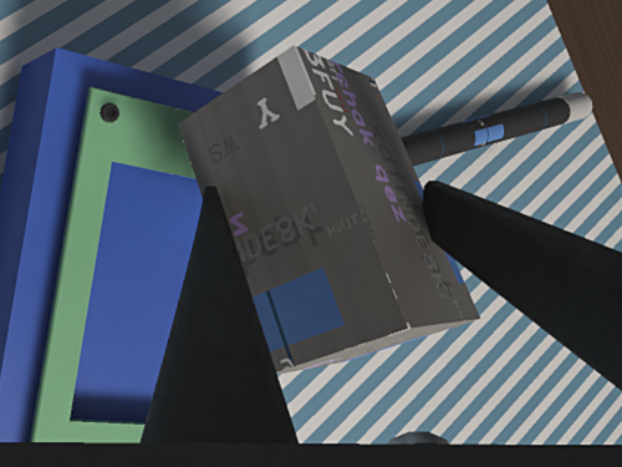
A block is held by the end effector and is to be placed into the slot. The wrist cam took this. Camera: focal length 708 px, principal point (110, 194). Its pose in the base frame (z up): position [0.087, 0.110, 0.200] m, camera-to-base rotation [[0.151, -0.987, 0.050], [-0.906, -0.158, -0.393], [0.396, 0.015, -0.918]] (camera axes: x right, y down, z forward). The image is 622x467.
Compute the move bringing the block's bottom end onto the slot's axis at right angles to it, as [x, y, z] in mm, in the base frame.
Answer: [-17.6, 8.0, 0.0]
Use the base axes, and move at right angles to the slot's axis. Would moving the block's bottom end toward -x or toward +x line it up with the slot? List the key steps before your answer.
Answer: Move toward the bottom of the picture ≈ 18.1 mm, along [-1.00, 0.07, 0.00]
Move away from the viewer ≈ -6.7 mm, along [-0.07, -1.00, 0.00]
x: 18.1 × -1.0 + -6.7 × -0.07 = -17.6 mm
So: -x
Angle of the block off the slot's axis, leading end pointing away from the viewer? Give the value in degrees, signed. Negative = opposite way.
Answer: -16
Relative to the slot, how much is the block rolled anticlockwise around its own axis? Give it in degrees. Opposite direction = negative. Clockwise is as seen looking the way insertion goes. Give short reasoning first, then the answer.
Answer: Across its leading end, its midline runs from (224, 133) to (305, 369)
Matched to the slot, that would run from (237, 138) to (292, 369)
So it's rolled about 10° anticlockwise
So: 10
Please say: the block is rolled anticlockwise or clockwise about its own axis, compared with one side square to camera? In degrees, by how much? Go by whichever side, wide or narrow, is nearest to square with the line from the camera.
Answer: 15 deg clockwise
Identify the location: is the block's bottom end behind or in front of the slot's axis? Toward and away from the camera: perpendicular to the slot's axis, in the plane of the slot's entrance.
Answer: Behind
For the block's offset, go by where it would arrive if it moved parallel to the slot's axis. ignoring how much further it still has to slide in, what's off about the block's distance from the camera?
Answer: it's too far
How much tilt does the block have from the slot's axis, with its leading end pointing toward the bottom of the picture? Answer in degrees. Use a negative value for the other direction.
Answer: 30
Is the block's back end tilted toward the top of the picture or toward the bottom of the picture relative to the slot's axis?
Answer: Up
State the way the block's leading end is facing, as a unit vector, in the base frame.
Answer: [-0.48, 0.28, -0.83]
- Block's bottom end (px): (262, 244)
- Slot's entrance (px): (164, 299)
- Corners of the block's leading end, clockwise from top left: (178, 123), (264, 142), (344, 362), (259, 377)
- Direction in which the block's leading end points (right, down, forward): [-0.65, 0.42, 0.63]
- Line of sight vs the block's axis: 60 deg
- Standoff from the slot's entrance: 27.6 mm
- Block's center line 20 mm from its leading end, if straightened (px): (320, 251)
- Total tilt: 34 deg
